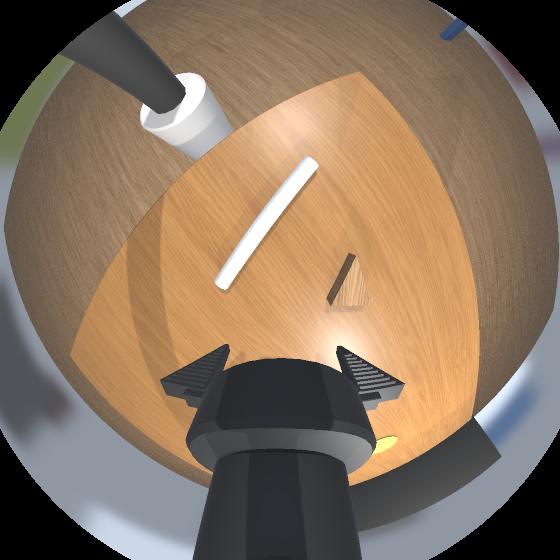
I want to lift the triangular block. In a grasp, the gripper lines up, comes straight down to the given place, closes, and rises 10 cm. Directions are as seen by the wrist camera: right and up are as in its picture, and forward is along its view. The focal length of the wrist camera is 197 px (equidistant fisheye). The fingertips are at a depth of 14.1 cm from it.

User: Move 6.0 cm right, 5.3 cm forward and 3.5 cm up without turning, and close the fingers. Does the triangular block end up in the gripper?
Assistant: Yes
